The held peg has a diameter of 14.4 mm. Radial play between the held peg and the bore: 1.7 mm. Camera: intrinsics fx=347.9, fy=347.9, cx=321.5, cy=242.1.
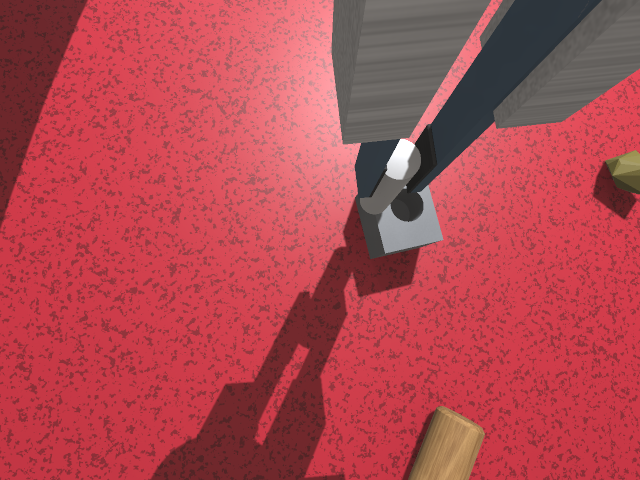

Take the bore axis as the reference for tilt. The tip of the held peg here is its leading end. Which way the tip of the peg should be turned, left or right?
It should be turned to the left.
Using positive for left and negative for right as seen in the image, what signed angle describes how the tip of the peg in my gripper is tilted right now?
-6°
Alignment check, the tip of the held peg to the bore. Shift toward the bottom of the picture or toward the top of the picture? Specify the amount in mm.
0 mm
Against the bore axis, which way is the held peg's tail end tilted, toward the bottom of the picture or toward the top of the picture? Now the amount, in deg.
down, 1 degree
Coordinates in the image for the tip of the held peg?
(374, 200)
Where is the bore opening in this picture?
(407, 204)
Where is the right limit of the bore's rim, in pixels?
(423, 205)
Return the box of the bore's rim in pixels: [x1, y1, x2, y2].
[390, 188, 423, 221]
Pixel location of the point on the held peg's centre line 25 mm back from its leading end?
(383, 185)
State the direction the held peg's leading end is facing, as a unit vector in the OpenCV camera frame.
[-0.01, 0.13, 0.99]
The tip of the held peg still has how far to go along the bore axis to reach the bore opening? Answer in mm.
6 mm
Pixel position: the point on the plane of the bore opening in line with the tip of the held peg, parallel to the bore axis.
(371, 203)
